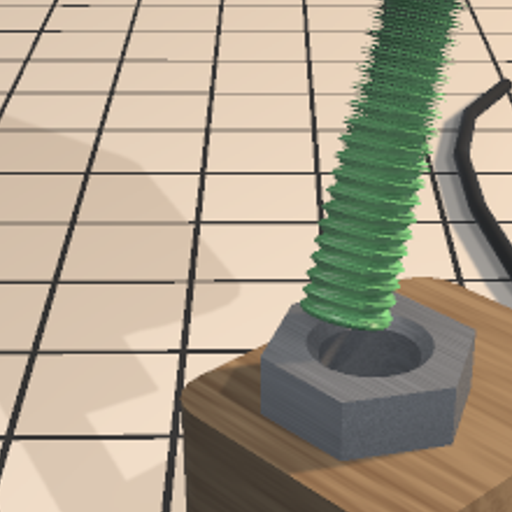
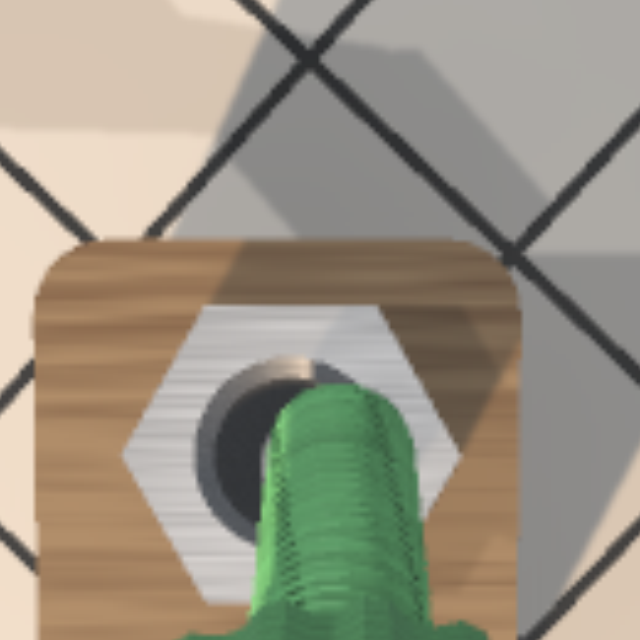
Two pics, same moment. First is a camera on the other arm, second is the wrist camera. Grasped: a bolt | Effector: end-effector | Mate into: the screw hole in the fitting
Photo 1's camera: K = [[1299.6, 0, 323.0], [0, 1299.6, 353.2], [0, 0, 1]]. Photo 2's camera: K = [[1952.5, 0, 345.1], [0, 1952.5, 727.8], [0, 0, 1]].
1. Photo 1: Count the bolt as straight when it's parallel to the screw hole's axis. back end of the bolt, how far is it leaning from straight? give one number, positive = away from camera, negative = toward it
+17.0°
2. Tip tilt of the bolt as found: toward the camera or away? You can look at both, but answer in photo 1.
As found, the tip is tilted 17.0° toward the camera.
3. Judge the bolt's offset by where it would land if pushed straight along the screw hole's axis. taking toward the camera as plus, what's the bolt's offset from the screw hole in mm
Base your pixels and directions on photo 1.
-2.7 mm
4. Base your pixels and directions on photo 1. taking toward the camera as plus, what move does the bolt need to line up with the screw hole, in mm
+2.7 mm
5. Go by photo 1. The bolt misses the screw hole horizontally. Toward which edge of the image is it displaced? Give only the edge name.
left
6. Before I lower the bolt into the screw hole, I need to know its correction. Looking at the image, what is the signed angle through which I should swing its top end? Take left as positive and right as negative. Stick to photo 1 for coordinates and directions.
11.8°
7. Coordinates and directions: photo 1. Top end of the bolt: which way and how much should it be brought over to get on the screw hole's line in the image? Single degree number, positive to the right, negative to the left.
-11.8°
